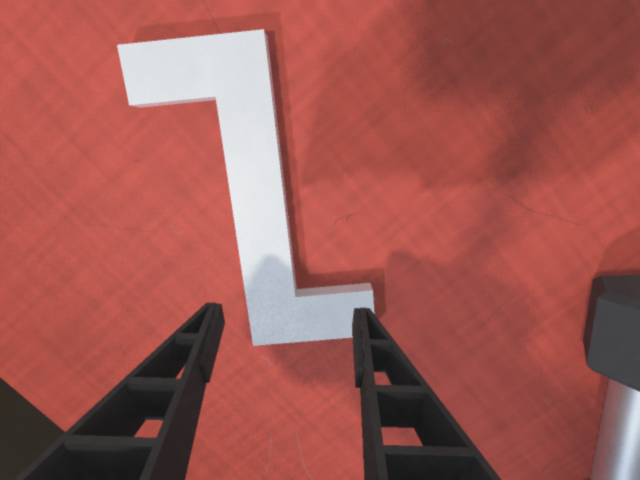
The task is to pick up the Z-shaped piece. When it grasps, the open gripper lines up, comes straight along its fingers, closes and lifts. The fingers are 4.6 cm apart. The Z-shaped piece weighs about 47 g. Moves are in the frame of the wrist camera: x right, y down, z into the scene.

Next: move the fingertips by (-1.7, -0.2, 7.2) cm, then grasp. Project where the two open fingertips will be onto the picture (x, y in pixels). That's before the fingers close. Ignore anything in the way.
(224, 284) and (309, 287)

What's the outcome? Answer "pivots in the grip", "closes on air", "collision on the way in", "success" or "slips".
collision on the way in

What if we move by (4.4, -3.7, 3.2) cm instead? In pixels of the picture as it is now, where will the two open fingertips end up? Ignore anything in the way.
(342, 213) and (447, 217)

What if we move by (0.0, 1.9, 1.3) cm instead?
(231, 355) and (349, 359)

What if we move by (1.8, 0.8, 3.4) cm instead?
(284, 317) and (387, 320)

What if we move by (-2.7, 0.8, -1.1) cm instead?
(134, 342) and (273, 346)
